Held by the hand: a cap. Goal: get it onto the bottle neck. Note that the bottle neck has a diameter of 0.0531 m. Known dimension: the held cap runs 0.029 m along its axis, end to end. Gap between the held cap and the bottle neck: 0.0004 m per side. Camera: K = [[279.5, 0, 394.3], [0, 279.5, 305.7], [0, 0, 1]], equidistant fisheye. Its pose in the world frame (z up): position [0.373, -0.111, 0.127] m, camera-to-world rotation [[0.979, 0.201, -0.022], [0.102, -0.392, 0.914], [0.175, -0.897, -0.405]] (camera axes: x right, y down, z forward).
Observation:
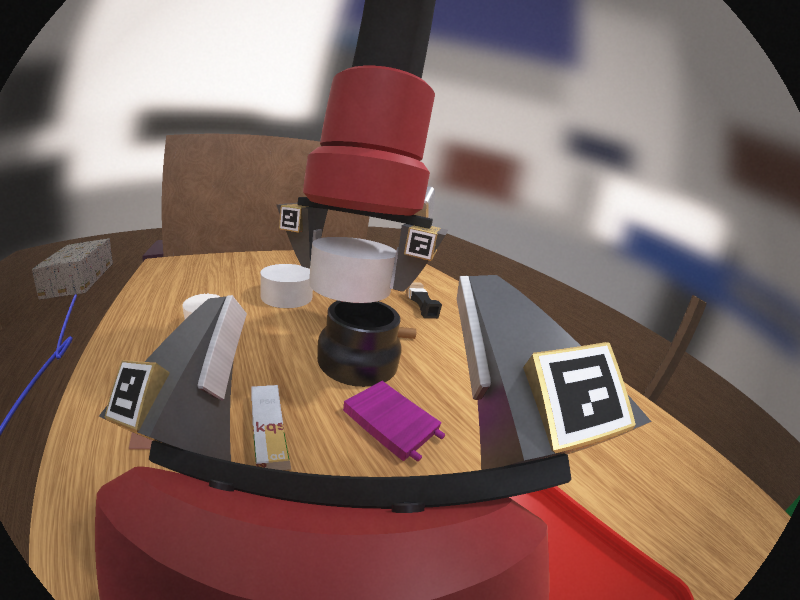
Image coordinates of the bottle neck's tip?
(364, 312)

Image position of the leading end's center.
(350, 285)

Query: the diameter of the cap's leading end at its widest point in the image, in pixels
82 px

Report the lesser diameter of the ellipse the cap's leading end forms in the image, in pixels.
30 px

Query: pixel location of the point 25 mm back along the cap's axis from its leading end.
(354, 251)

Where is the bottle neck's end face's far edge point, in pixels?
(365, 298)

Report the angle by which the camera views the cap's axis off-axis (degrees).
69°

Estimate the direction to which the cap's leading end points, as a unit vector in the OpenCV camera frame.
[-0.18, 0.90, 0.40]

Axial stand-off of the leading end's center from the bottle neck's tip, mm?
16.3 mm

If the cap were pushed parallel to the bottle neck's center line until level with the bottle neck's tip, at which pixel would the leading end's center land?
(347, 305)

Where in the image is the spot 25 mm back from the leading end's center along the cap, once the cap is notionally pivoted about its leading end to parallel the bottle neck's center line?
(354, 251)

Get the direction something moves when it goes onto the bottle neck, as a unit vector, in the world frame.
[0.00, 0.00, -1.00]

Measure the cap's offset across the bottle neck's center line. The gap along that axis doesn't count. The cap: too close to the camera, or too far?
Too far

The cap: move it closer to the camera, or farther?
Closer

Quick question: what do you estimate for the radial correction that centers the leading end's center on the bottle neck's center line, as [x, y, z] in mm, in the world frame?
[13.7, -4.3, 0.0]

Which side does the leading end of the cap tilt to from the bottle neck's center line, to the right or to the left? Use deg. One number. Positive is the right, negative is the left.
0

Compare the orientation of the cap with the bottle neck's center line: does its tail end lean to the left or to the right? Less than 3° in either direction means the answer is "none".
none
